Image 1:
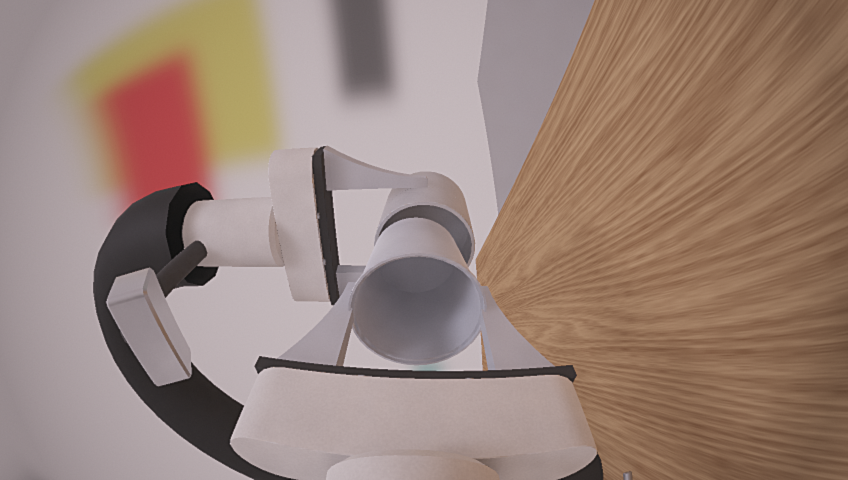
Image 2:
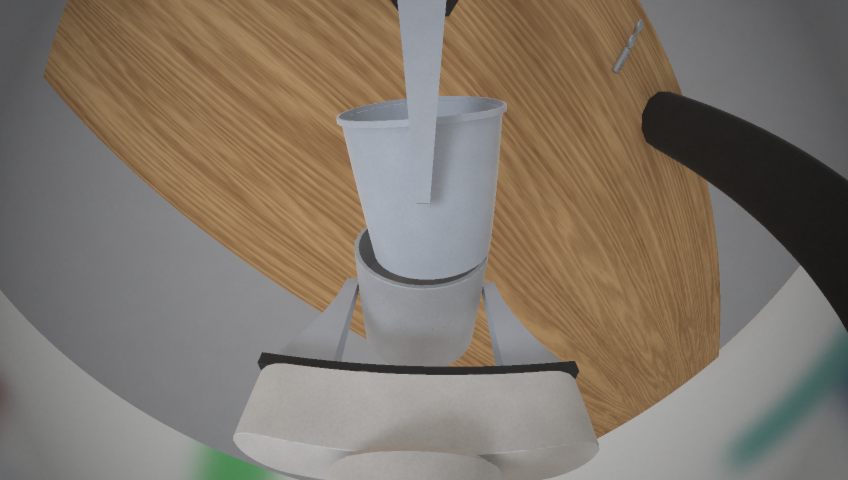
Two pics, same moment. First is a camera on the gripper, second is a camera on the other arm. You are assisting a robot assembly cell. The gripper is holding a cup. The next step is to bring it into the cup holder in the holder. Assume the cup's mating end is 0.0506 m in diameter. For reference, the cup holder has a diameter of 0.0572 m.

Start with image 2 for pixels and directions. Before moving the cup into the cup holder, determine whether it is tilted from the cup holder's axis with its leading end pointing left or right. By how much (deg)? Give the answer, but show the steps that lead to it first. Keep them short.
Leading end at (432, 243)
10 mm back along its center line: (430, 223)
If it were straight, that would be at (432, 224)
The difference has a component of 2.5 px left
At about 2.39 px/mm, that's 2.5 / 2.39 = 1.0 mm
Its rear end leans asin(1.0 / 10) = 6° that way, so its leading end points right
=> right, 6°
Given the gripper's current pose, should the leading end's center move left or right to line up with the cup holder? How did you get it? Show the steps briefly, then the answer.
Leading end at (432, 243), cup holder at (421, 242)
Gap along the axis ≈ 3.2 mm
Pushed straight in, it lands at (431, 249)
Its miss has a component of 10.2 px right
Scale that way ≈ 2.24 px/mm
Offset = 10.2 / 2.24 = 4.6 mm
=> left
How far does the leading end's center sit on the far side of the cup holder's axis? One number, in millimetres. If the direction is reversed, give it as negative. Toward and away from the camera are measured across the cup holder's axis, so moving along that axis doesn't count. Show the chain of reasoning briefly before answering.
Image 2: leading end at (432, 243), cup holder at (421, 242)
Image 1: leading end at (415, 257), cup holder at (424, 248)
Let g be the gap along the axis, d the offset away from image 2's camera, and s the offset to the right in image 2
s ≈ 4.6 mm
In image 2 it looks -0.3 mm out along the axis: 0.82 g + 0.57 d - 0.01 s = -0.3
In image 1 it looks -5.1 mm across the axis (right is positive): 1.0 d - 0.01 s = -5.1
Solving: g = 3.2 mm, d = -5.1 mm
=> -5.1
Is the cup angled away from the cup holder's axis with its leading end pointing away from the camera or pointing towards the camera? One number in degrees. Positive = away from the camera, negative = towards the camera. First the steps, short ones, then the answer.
Leading end at (432, 243)
10 mm back along its center line: (430, 223)
If it were straight, that would be at (432, 224)
The difference has a component of 0.7 px away from the camera
At about 1.25 px/mm, that's 0.7 / 1.25 = 0.6 mm
Its rear end leans asin(0.6 / 10) = 3° that way, so its leading end points towards the camera
=> -3
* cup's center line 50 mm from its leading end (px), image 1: (417, 304)
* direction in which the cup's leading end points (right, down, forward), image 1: [-0.04, -0.39, 0.92]
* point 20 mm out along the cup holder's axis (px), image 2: (422, 203)
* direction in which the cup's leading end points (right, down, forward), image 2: [0.08, 0.85, 0.51]
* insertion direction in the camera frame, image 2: [-0.03, 0.82, 0.57]
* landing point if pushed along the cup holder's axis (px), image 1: (415, 254)
